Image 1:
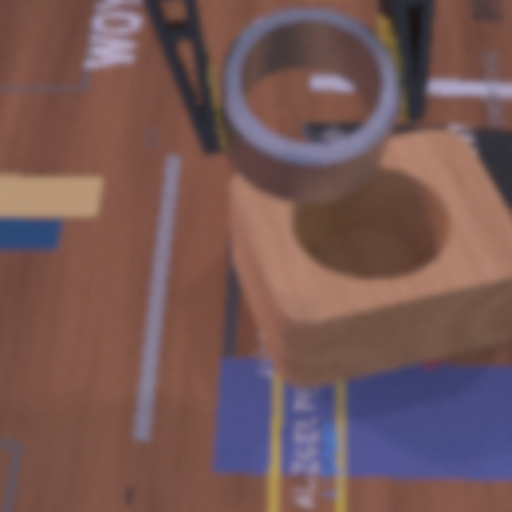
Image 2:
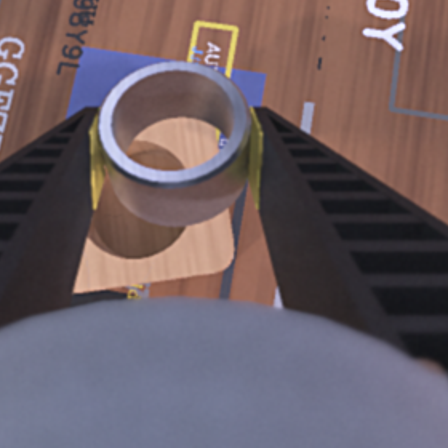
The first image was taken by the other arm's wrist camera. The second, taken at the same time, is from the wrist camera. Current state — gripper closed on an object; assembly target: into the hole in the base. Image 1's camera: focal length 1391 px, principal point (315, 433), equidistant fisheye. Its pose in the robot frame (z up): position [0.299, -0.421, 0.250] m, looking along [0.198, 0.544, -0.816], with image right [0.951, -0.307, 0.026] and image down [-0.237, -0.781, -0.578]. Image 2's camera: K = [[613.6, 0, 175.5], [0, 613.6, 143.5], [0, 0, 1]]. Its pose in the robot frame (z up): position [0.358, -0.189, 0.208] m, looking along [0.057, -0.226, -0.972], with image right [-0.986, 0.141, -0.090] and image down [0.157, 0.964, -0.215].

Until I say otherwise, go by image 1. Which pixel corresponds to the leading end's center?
(304, 126)
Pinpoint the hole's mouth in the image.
(371, 220)
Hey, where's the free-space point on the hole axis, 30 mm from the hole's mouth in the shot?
(378, 122)
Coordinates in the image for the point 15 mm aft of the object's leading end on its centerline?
(309, 91)
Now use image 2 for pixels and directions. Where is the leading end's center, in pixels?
(178, 163)
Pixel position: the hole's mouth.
(134, 198)
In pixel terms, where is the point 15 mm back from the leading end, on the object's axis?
(173, 128)
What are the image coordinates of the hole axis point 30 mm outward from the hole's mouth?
(115, 183)
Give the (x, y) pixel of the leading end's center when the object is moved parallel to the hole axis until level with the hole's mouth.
(188, 184)
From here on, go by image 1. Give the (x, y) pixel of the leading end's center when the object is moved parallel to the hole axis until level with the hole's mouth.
(301, 241)
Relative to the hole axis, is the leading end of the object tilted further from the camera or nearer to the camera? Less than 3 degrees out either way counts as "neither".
further
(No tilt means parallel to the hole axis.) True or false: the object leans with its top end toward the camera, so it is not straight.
True
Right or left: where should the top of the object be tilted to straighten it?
left
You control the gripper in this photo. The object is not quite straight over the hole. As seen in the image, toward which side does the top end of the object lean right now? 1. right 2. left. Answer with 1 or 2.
1
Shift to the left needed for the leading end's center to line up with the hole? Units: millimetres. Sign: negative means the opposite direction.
-15.4
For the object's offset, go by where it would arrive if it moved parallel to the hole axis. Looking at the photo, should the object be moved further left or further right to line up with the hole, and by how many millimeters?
Further right, 15.4 mm
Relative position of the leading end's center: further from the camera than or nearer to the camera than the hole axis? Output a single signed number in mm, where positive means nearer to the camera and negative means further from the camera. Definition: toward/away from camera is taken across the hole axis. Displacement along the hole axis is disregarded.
7.8
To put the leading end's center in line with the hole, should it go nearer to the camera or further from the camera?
further
